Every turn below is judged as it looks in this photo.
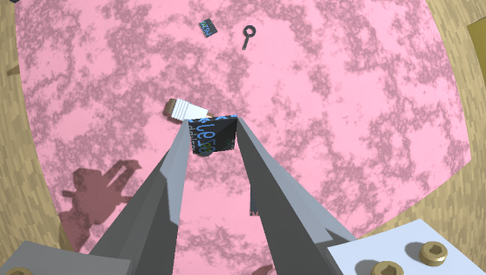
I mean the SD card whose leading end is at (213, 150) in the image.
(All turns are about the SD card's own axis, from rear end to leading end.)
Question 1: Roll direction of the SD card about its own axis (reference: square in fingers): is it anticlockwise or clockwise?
Anticlockwise
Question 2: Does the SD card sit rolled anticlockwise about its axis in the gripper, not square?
Yes
